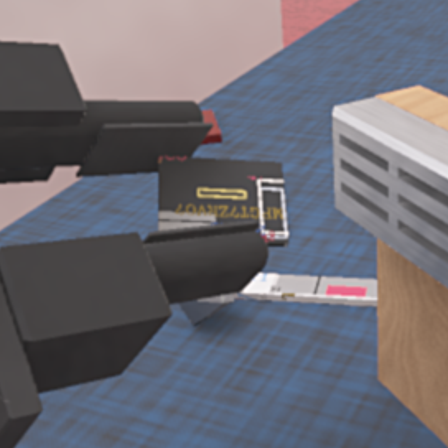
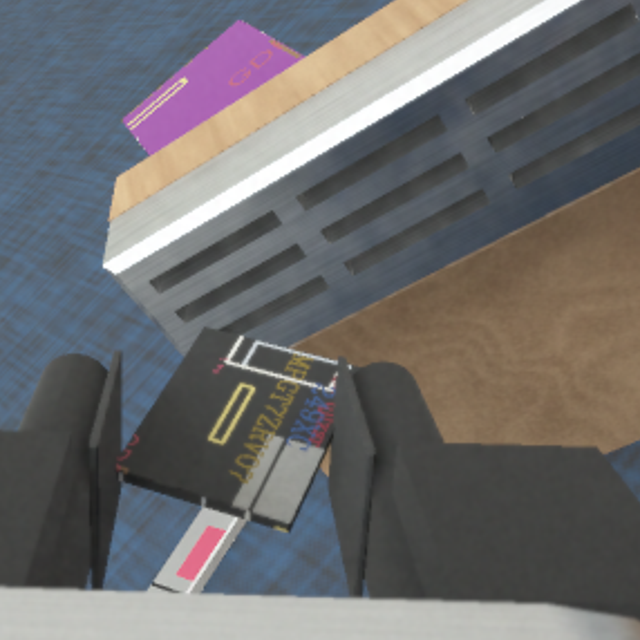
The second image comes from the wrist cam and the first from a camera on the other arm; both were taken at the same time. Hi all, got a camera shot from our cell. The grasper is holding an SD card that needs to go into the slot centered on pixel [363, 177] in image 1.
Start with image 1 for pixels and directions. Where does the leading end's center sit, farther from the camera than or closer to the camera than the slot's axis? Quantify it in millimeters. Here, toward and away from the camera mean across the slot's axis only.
Closer, 11.1 mm
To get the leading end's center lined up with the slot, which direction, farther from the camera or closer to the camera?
Farther
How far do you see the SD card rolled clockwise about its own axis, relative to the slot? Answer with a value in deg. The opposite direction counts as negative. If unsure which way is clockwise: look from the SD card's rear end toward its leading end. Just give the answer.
36.0
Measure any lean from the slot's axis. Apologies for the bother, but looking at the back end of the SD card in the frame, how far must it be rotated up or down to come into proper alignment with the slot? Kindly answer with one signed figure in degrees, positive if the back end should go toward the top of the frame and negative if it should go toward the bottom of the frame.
-17.3°
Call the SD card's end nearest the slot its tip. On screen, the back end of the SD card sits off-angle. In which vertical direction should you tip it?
Down
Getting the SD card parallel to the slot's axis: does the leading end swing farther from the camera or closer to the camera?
Farther
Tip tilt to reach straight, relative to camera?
9.9° away from the camera.
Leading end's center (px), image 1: [284, 203]
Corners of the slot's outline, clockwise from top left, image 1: [339, 157], [388, 187], [388, 198], [340, 167]
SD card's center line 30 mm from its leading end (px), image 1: [166, 198]
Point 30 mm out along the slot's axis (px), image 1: [267, 202]
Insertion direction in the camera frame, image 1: [0.89, -0.24, 0.38]
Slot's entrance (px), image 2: [239, 284]
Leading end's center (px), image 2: [281, 351]
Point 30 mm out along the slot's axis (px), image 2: [236, 399]
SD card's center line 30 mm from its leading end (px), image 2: [204, 490]
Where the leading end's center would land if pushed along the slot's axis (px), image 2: [278, 239]
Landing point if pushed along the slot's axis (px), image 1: [383, 176]
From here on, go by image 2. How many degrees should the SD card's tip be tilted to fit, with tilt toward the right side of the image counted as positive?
-19.8°
